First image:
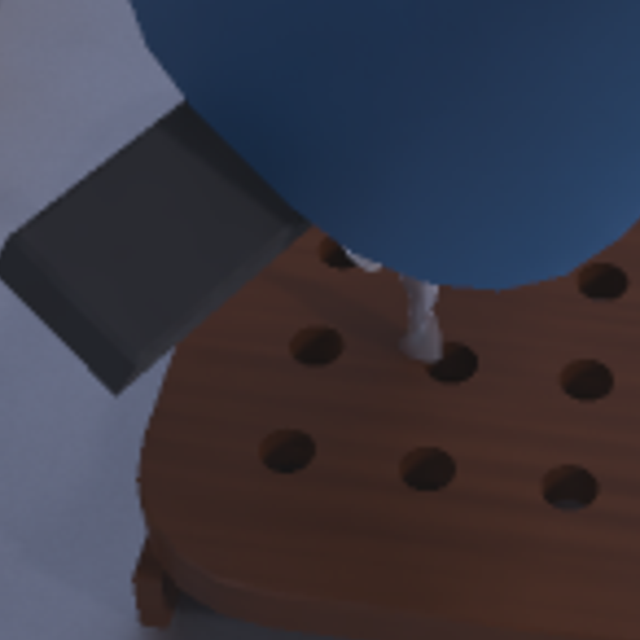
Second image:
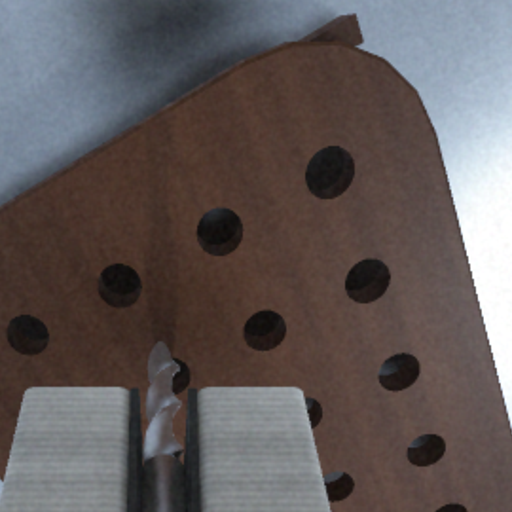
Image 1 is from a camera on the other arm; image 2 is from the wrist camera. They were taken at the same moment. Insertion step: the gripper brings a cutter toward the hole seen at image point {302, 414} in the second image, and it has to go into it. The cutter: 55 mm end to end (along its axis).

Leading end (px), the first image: [420, 353]

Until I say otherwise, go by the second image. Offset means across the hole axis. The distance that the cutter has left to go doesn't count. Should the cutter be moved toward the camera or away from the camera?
away from the camera

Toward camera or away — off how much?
13.9 mm toward the camera.

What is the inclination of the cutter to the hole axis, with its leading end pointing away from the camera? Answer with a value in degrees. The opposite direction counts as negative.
+1

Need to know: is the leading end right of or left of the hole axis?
Left

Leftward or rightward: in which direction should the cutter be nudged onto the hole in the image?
Rightward
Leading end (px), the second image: [163, 355]
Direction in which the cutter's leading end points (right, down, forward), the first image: [-0.01, 0.73, 0.69]
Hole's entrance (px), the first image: [602, 281]

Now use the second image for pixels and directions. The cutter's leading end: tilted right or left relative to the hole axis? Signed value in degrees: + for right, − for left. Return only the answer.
0
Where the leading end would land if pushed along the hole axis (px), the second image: [163, 354]
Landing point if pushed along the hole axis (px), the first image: [420, 354]
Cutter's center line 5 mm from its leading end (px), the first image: [420, 320]
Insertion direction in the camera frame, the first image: [-0.02, 0.72, 0.69]
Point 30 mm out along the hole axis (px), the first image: [618, 72]
